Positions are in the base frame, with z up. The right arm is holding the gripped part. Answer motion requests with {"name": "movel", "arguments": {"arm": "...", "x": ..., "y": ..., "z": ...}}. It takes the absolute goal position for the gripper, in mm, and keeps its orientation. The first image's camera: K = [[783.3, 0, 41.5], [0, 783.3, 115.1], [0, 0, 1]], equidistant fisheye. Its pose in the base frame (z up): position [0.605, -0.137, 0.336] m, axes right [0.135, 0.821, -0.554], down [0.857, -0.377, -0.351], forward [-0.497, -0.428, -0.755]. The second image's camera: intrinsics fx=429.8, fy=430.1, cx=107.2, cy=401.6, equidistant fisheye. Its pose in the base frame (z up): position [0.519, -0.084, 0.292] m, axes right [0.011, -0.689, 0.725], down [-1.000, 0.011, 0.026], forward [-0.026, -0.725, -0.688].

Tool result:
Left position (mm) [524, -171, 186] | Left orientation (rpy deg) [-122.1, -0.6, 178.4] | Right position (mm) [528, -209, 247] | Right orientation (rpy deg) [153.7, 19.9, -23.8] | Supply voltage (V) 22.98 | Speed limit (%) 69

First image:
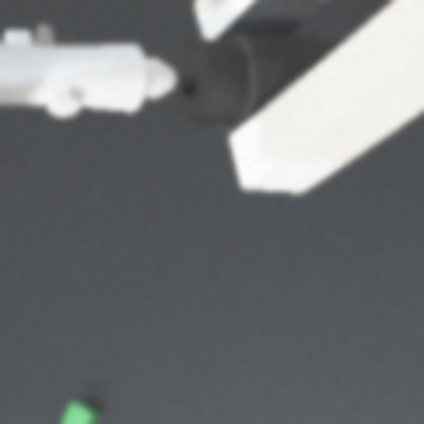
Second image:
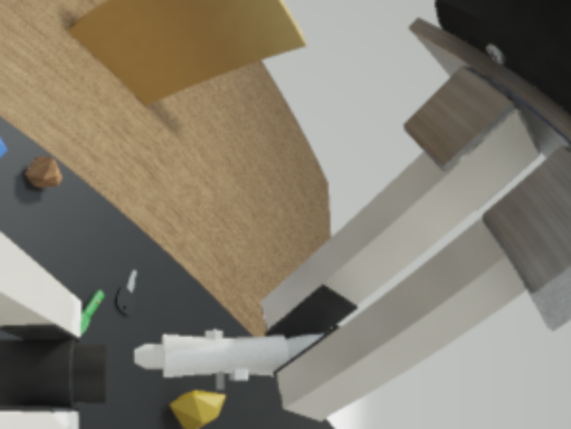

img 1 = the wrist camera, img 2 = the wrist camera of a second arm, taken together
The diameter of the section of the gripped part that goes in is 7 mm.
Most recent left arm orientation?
[-122.1, -0.6, 178.4]
